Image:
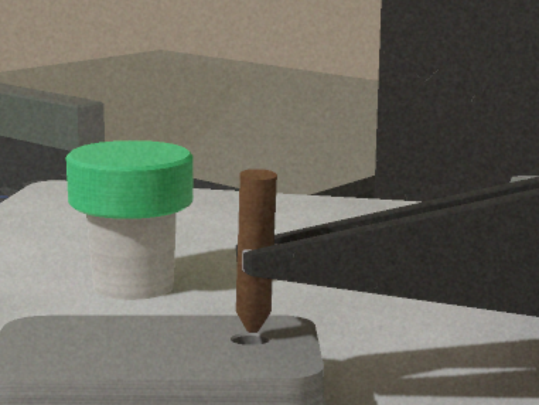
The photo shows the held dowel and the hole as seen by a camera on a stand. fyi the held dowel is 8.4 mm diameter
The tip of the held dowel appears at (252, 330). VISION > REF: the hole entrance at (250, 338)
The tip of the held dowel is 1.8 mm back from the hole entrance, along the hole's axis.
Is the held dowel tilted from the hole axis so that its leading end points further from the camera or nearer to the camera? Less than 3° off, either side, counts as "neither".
further
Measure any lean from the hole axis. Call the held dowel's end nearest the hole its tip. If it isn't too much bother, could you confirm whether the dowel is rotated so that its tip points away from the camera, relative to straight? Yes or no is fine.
Yes
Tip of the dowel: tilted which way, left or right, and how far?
2° to the left
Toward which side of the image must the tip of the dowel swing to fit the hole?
Right
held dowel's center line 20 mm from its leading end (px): (255, 251)
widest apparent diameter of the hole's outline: 36 px
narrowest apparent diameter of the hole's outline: 11 px
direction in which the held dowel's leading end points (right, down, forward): [-0.05, 0.93, 0.37]
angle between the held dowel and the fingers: 88°
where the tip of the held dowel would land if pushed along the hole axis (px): (252, 337)
